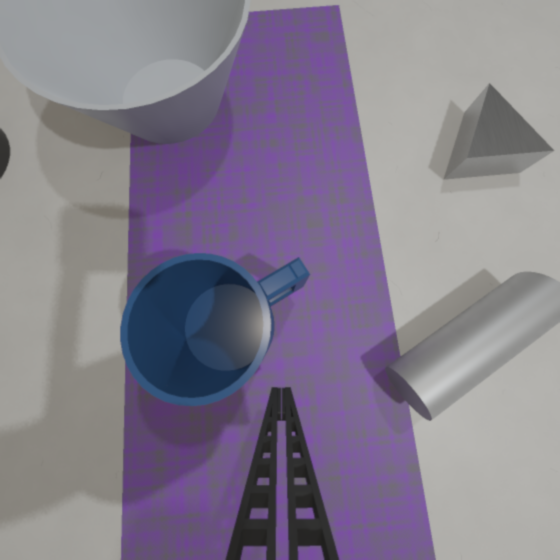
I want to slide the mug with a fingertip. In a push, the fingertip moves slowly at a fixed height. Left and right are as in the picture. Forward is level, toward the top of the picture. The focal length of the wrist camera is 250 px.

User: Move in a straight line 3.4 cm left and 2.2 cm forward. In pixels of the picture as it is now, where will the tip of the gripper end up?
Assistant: (226, 353)

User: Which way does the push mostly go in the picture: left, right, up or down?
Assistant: left

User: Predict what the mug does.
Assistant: It slides, and turns clockwise by about 20° (seen from above).
